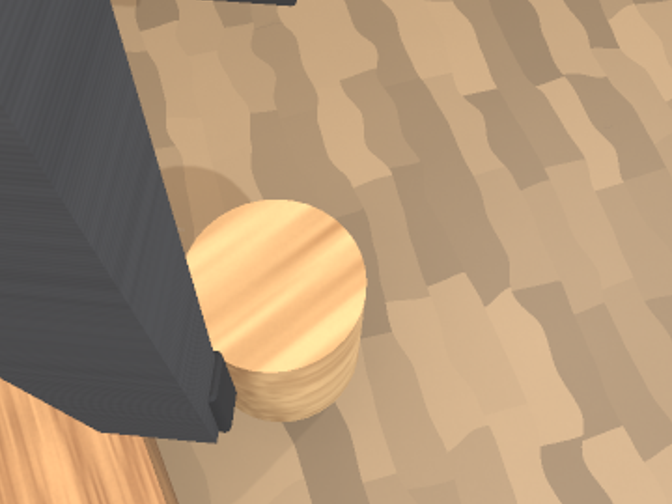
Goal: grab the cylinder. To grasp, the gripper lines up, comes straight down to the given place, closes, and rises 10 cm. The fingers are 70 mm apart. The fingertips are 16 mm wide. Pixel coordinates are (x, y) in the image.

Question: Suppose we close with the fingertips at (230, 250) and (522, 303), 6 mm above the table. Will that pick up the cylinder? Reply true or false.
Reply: false
